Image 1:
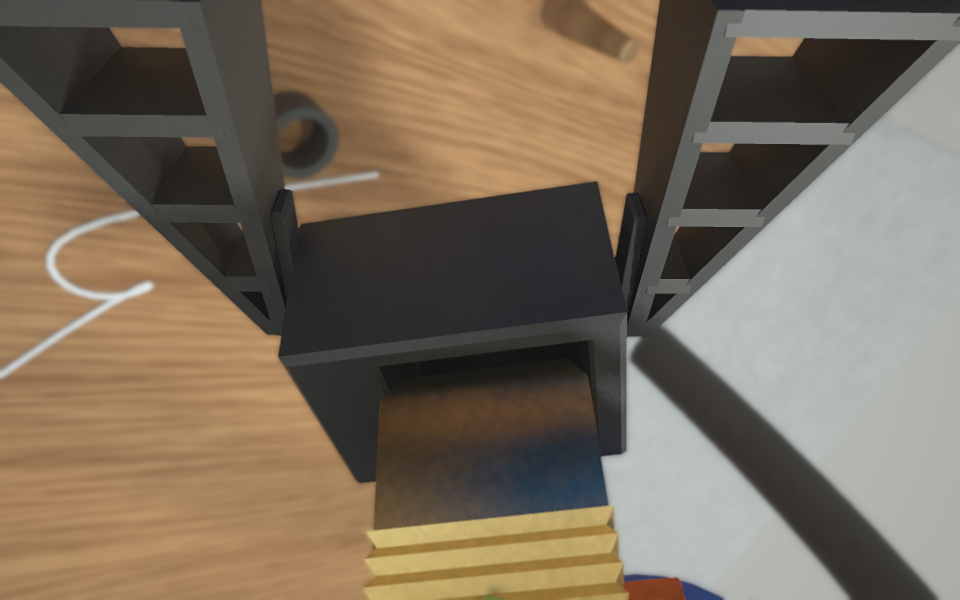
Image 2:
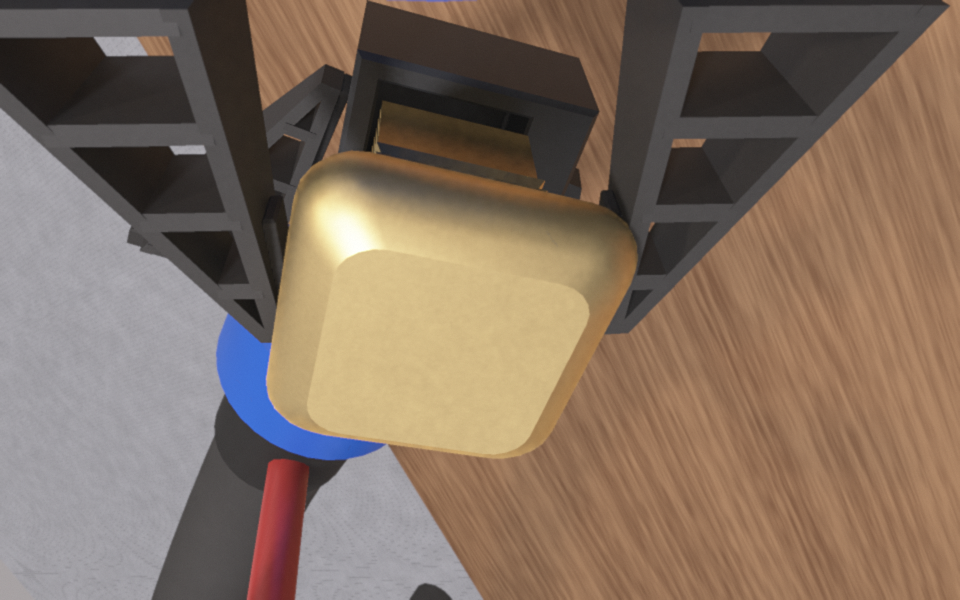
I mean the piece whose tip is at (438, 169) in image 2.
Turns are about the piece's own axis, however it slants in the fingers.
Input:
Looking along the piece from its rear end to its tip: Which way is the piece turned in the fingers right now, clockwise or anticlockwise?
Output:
clockwise
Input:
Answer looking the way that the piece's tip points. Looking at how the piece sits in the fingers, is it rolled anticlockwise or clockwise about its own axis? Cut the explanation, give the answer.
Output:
clockwise
